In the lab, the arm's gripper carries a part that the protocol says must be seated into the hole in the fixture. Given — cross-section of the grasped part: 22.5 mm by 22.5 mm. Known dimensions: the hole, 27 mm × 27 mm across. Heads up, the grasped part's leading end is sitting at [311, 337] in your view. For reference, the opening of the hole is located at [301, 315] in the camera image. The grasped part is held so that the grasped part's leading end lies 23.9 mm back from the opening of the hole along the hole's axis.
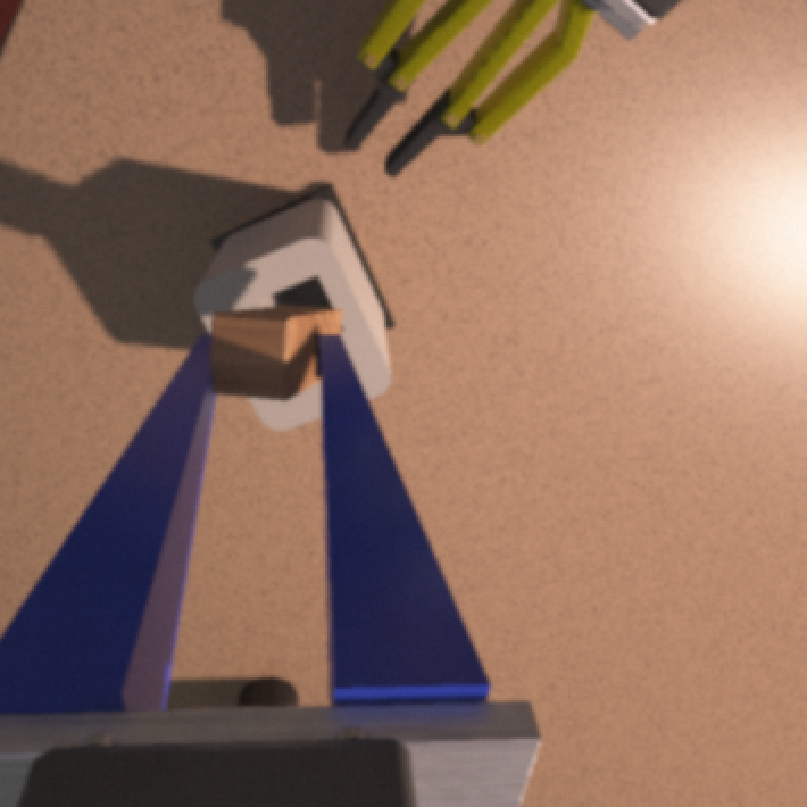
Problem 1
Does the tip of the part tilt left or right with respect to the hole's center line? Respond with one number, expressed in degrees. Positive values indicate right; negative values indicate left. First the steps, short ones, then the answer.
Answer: Tip at [311, 337]
50 mm back along its center line: [270, 349]
If it were straight, that would be at [303, 409]
The difference has a component of 40.6 px left
At about 3.32 px/mm, that's 40.6 / 3.32 = 12.2 mm
Its rear end leans asin(12.2 / 50) = 14° that way, so its tip points right
=> +14
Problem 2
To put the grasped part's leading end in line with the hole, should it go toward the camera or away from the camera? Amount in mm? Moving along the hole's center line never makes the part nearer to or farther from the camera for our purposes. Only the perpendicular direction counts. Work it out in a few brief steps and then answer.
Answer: Tip at [311, 337], hole at [301, 315]
Gap along the axis ≈ 23.9 mm
Pushed straight in, it lands at [314, 311]
Its miss has a component of 5.3 px toward the camera
Scale that way ≈ 2.23 px/mm
Offset = 5.3 / 2.23 = 2.4 mm
=> Away, 2.4 mm
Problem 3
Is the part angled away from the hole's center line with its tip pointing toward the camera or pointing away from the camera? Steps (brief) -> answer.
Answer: Tip at [311, 337]
50 mm back along its center line: [270, 349]
If it were straight, that would be at [303, 409]
The difference has a component of 47.2 px toward the camera
At about 2.89 px/mm, that's 47.2 / 2.89 = 16.3 mm
Its rear end leans asin(16.3 / 50) = 19° that way, so its tip points away from the camera
=> Away
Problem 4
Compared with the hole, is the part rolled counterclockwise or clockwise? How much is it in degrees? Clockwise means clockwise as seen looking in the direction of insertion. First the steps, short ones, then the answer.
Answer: Across its tip, its midline runs from [310, 364] to [313, 310]
Matched to the hole, that would run from [321, 362] to [301, 311]
So it's rolled about 25° clockwise
=> Clockwise, 25°
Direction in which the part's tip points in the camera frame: [0.22, -0.04, 0.97]
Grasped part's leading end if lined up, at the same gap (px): [297, 341]
